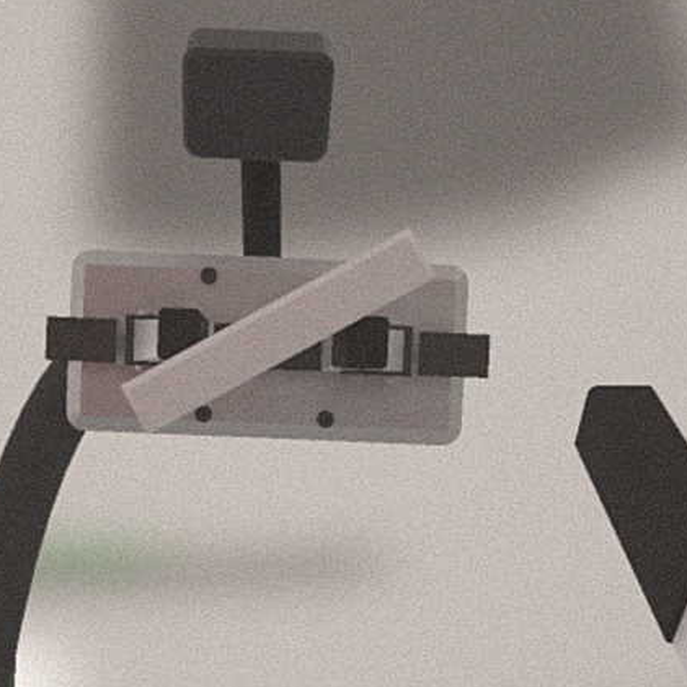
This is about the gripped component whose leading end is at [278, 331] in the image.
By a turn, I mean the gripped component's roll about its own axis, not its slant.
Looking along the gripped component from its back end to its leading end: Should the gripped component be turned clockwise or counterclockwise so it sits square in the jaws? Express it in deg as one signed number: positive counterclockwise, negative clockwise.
+31

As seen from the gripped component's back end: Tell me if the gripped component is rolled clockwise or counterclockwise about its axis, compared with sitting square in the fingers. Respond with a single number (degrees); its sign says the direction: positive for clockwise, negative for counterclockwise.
+31

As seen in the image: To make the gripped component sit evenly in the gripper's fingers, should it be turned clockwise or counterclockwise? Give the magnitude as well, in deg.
clockwise, 31°
